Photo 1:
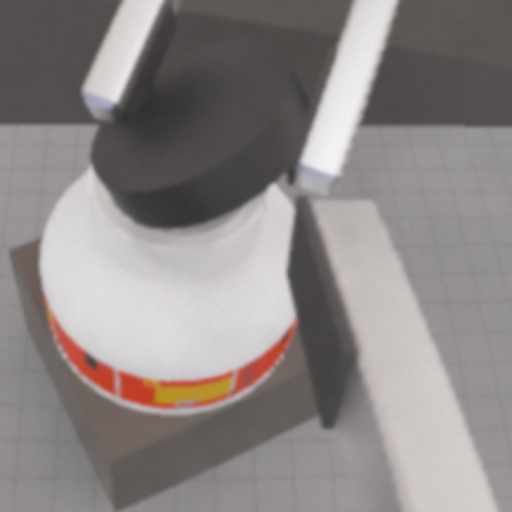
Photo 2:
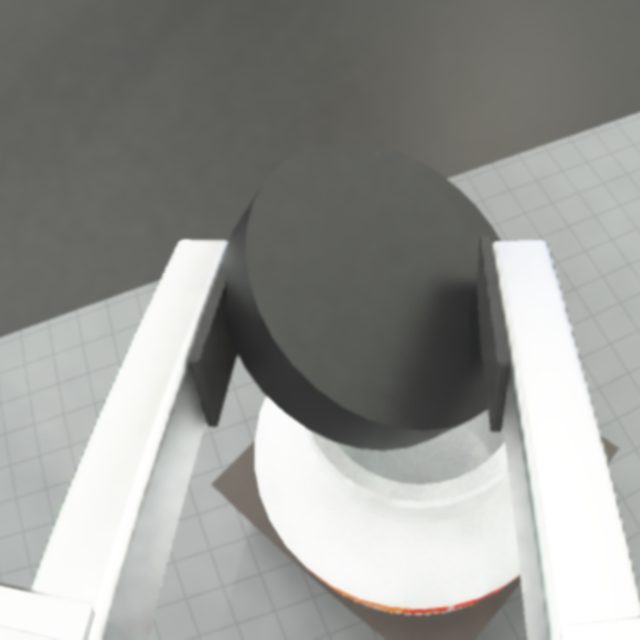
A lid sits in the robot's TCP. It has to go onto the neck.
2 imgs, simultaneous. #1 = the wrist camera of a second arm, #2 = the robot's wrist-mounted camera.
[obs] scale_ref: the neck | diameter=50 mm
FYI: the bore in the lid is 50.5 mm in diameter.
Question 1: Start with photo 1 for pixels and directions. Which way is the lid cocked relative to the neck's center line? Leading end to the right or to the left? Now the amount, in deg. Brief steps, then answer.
Leading end at (210, 148)
10 mm back along its center line: (192, 118)
If it were straight, that would be at (213, 121)
The difference has a component of 20.6 px to the left
At about 4.21 px/mm, that's 20.6 / 4.21 = 4.9 mm
Its top leans asin(4.9 / 10) = 29° that way, so its leading end points to the right
=> 29° right

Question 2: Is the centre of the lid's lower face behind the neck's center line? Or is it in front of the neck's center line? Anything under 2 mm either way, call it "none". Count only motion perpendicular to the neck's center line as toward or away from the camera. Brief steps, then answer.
Photo 1: leading end at (210, 148), neck at (179, 174)
Photo 2: leading end at (362, 305), neck at (420, 387)
Let g be the gap along the axis, d the offset away from photo 1's camera, and s the offset to the right in photo 1
s ≈ 7.7 mm
In photo 1 it looks 6.5 mm out along the axis: 0.62 g + 0.78 d - 0.02 s = 6.5
In photo 2 it looks 14.3 mm out along the axis: 0.37 g - 0.87 d - 0.33 s = 14.3
Solving: g = 22.9 mm, d = -9.6 mm
=> In front

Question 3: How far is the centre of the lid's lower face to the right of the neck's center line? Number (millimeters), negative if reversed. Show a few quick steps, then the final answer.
Leading end at (210, 148), neck at (179, 174)
Gap along the axis ≈ 22.7 mm
Pushed straight on, it lands at (205, 204)
Its miss has a component of 28.6 px to the right
Scale that way ≈ 3.71 px/mm
Offset = 28.6 / 3.71 = 7.7 mm
=> 7.7

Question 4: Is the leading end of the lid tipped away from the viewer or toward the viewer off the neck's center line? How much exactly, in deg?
11° toward
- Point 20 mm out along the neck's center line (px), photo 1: (181, 125)
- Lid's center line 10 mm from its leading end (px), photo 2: (390, 281)
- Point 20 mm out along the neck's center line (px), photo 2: (421, 345)
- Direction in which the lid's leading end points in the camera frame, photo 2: [-0.52, 0.51, 0.69]
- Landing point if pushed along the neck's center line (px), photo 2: (369, 358)

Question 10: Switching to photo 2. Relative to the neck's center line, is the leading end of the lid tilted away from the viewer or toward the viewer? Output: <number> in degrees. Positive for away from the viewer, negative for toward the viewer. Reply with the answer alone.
2

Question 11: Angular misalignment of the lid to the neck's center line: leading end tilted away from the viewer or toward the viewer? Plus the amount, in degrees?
2° away
